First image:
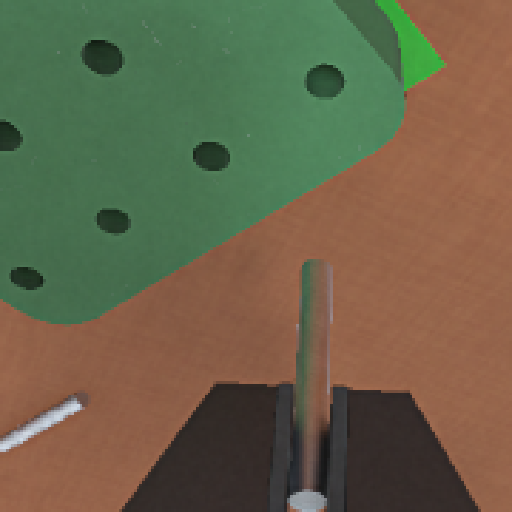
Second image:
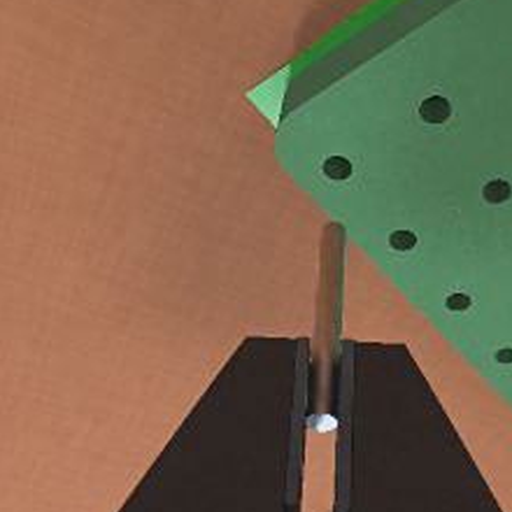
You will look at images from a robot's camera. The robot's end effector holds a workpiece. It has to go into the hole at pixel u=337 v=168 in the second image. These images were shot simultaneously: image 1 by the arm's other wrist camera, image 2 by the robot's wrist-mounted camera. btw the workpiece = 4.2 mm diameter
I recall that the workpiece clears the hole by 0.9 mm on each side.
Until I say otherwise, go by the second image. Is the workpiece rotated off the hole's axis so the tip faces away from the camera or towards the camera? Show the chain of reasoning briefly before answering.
Tip at (333, 231)
30 mm back along its center line: (324, 379)
If it were straight, that would be at (319, 373)
The difference has a component of 5.4 px away from the camera
At about 4.56 px/mm, that's 5.4 / 4.56 = 1.2 mm
Its rear end leans asin(1.2 / 30) = 2° that way, so its tip points towards the camera
So: Towards
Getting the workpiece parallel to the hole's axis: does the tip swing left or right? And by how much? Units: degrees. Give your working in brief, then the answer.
Tip at (333, 231)
30 mm back along its center line: (324, 379)
If it were straight, that would be at (319, 373)
The difference has a component of 5.2 px right
At about 7.27 px/mm, that's 5.2 / 7.27 = 0.7 mm
Its rear end leans asin(0.7 / 30) = 1° that way, so its tip points left
So: 1° right
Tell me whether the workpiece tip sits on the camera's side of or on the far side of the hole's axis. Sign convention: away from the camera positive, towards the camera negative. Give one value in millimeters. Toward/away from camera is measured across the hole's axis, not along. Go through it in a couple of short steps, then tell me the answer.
The second image: tip at (333, 231), hole at (337, 168)
The first image: tip at (316, 269), hole at (324, 81)
Let g be the gap along the axis, d the offset away from the second image's camera, and s the offset to the right in the second image
s ≈ 0.5 mm
In the second image it looks 10.2 mm out along the axis: 0.59 g + 0.81 d = 10.2
In the first image it looks 24.7 mm out along the axis: 0.57 g - 0.82 d - 0.07 s = 24.7
Solving: g = 30.0 mm, d = -9.3 mm
So: -9.3
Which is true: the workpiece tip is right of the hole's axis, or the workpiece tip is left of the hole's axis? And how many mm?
0.5 mm right
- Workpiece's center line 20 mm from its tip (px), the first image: (312, 382)
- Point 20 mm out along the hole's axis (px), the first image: (325, 169)
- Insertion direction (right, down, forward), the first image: [-0.01, -0.77, 0.64]
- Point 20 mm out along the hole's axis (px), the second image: (330, 233)
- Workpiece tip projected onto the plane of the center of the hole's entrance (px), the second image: (344, 129)
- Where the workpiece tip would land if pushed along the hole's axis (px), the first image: (316, 131)
